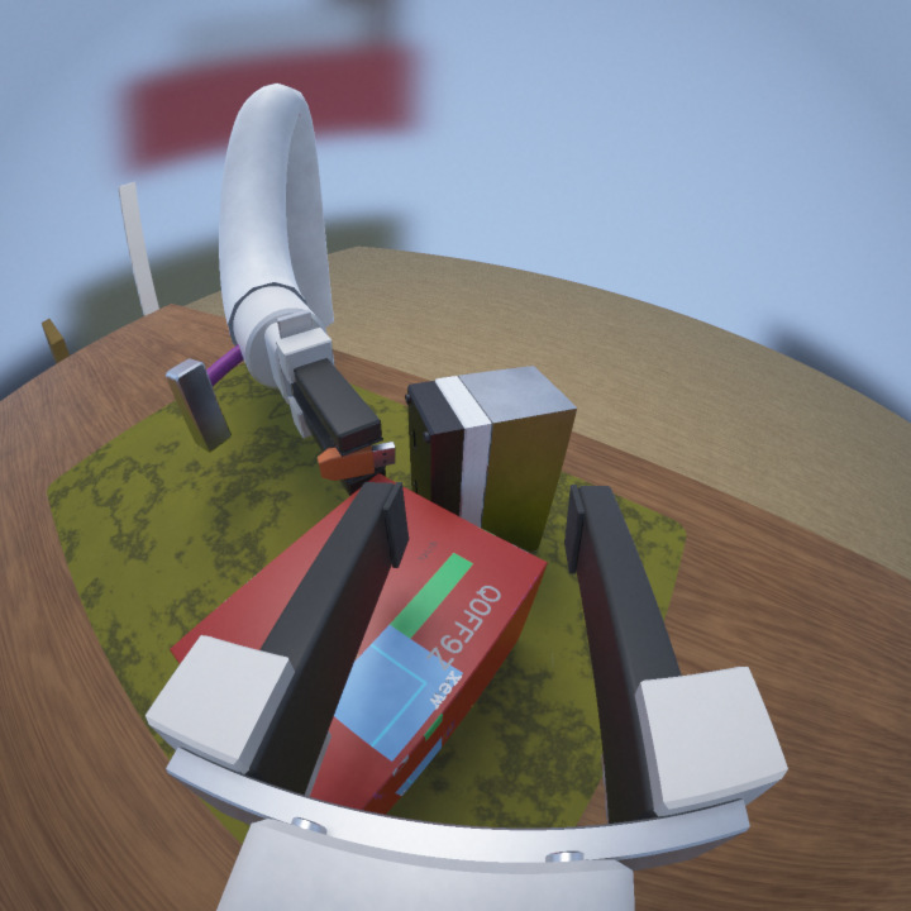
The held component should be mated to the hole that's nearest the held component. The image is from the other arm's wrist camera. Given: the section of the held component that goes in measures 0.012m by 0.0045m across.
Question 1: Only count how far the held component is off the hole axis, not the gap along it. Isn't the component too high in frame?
No
